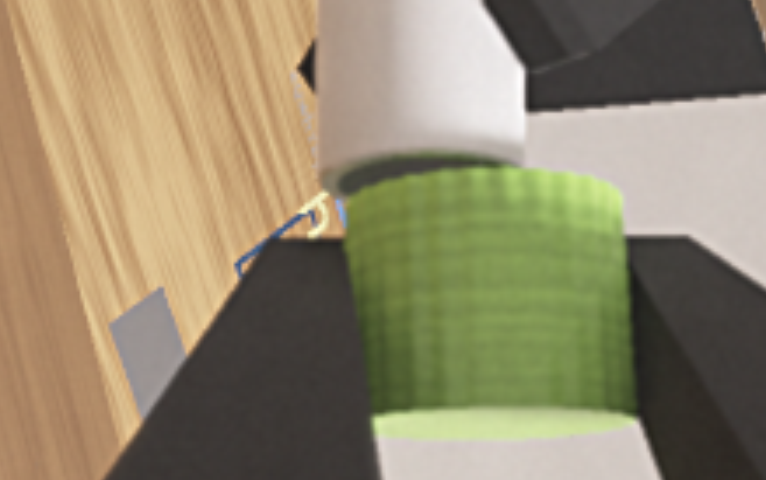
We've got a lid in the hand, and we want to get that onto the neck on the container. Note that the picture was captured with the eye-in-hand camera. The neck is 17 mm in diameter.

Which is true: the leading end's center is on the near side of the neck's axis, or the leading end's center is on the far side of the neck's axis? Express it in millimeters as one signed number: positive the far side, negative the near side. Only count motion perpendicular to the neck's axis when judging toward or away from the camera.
1

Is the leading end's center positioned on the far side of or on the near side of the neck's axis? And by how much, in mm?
far side, 1 mm

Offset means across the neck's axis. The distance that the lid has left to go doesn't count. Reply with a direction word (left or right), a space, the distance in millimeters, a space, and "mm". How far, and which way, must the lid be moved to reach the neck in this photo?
left 5 mm

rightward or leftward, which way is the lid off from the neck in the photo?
rightward

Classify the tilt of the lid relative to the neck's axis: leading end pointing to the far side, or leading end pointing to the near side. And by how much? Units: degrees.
near side, 2°

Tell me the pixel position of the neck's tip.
[421, 184]

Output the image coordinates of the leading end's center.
[481, 204]

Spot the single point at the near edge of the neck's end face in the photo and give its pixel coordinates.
[418, 151]

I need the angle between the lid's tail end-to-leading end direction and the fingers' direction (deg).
52°

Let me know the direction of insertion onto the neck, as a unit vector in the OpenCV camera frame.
[0.01, -0.95, 0.30]

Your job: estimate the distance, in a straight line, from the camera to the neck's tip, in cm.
13.0 cm

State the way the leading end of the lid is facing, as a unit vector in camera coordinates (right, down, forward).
[-0.01, -0.96, 0.27]

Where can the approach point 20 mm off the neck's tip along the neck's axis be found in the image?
[426, 431]

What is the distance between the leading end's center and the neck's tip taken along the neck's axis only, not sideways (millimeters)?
2 mm

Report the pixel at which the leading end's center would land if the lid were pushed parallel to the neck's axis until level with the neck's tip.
[480, 185]

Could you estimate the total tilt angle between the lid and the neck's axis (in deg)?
2°
